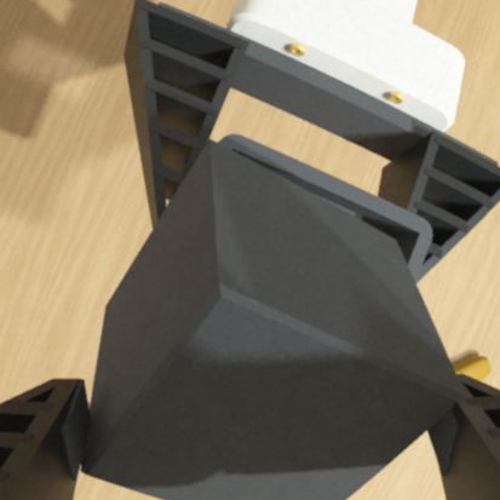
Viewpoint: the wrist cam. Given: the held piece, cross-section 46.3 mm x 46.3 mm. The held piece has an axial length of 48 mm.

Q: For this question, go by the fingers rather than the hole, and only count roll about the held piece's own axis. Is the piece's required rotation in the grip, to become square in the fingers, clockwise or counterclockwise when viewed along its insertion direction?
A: Counterclockwise
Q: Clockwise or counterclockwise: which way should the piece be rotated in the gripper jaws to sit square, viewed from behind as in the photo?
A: Counterclockwise
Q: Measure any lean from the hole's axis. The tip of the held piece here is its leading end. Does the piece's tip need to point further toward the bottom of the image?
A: Yes
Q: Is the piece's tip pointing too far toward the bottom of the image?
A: No
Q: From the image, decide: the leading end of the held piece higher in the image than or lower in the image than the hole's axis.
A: Higher
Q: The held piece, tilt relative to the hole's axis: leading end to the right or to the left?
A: Right
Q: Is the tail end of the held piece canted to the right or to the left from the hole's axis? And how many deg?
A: Left, 4 degrees
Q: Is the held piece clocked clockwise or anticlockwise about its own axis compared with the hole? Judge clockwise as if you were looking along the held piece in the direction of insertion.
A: Clockwise
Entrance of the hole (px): [290, 290]
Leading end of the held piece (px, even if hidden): [248, 271]
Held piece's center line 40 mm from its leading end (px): [264, 408]
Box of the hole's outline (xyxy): [149, 148, 420, 421]
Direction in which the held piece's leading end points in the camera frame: [-0.02, -0.57, 0.82]
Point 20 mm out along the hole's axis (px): [311, 302]
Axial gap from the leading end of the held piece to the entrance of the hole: 17 mm
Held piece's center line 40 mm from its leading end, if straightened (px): [290, 294]
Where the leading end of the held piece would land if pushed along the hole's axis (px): [236, 264]
